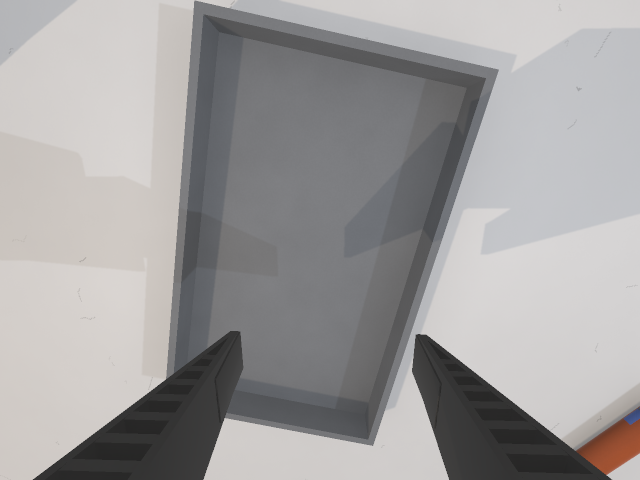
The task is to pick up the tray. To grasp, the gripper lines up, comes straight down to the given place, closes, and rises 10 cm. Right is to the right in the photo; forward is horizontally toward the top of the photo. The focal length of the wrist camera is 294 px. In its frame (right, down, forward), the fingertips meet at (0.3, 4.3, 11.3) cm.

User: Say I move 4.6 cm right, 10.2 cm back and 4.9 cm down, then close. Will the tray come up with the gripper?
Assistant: No

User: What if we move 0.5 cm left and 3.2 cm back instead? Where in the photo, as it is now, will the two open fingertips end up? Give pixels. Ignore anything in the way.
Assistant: (236, 415) and (395, 419)

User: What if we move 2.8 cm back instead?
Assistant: (246, 408) and (407, 412)

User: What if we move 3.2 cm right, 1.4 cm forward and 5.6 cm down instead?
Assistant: (326, 266) and (446, 267)

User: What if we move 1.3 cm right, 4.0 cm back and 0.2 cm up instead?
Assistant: (278, 437) and (438, 441)
